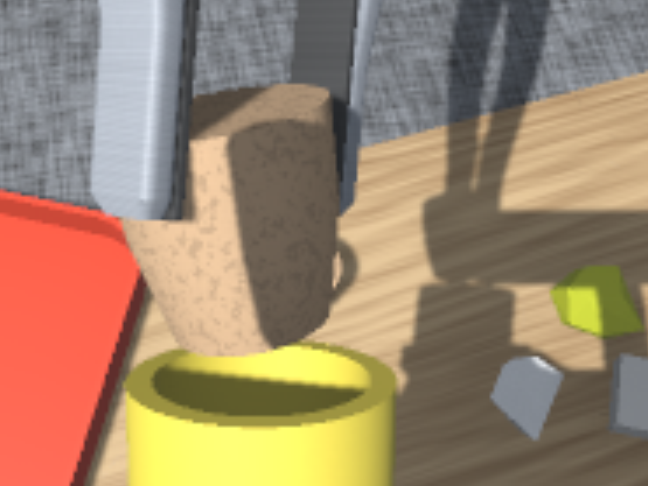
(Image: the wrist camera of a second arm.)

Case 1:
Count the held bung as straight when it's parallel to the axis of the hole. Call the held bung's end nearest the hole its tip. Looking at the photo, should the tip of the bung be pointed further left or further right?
It should be pointed further left.
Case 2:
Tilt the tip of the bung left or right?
Left
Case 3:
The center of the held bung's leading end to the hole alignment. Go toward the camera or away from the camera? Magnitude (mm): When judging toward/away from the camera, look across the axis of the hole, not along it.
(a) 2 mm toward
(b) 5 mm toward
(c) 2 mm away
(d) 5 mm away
b
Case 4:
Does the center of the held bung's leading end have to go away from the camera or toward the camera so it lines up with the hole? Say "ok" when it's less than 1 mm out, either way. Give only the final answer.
toward
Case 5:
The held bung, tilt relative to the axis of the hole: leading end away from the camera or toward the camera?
away
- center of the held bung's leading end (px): (252, 319)
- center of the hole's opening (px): (261, 376)
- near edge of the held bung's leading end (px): (254, 354)
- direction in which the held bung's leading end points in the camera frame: [0.16, 0.93, 0.34]
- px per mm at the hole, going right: 8.7
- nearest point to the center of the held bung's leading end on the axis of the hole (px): (261, 330)
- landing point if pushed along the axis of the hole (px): (252, 364)
